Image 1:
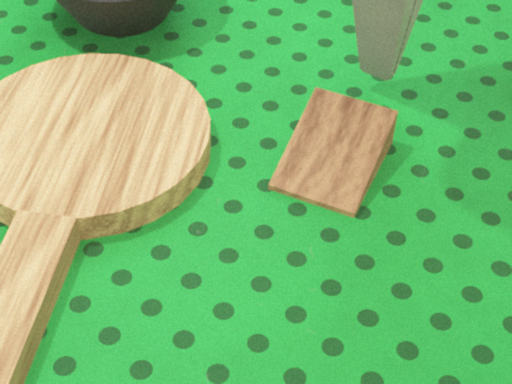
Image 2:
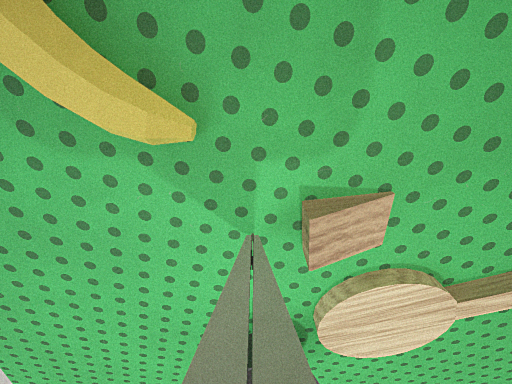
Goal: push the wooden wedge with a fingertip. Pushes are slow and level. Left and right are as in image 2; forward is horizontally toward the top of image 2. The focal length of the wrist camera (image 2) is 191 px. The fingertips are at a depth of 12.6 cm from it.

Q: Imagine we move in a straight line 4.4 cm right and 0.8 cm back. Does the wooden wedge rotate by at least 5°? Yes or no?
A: Yes

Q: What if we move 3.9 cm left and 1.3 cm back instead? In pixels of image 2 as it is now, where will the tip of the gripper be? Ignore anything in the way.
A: [196, 257]

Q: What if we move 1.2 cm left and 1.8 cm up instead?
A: [231, 265]
